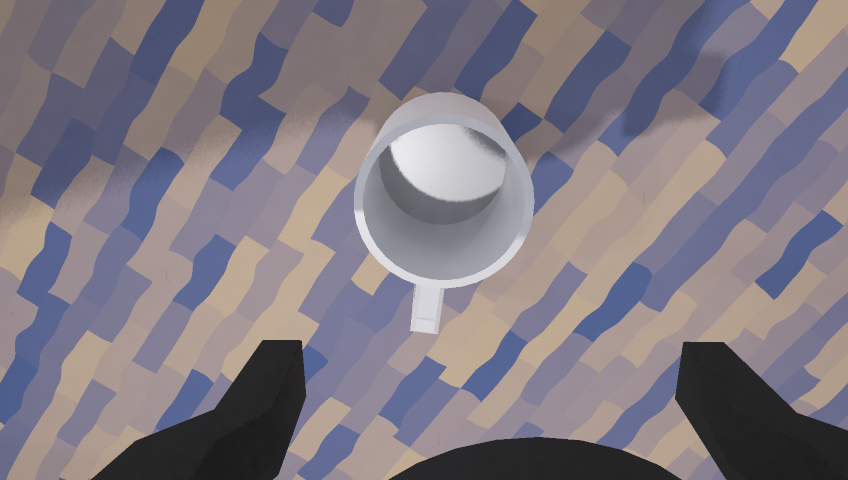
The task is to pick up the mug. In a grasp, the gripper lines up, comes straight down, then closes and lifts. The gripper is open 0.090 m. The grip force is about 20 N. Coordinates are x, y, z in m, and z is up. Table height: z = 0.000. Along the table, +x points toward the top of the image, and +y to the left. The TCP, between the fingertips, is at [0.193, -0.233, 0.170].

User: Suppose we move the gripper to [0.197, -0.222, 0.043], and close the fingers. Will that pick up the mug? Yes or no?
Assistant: Yes

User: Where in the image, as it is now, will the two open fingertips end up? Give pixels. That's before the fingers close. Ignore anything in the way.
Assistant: [338, 206] and [547, 206]

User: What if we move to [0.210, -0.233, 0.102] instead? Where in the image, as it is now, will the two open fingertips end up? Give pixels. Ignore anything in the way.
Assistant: [342, 219] and [611, 219]

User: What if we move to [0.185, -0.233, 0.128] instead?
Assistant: [333, 321] and [624, 322]

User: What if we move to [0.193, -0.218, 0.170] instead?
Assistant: [244, 368] and [617, 370]

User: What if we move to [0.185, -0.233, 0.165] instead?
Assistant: [310, 388] and [666, 390]
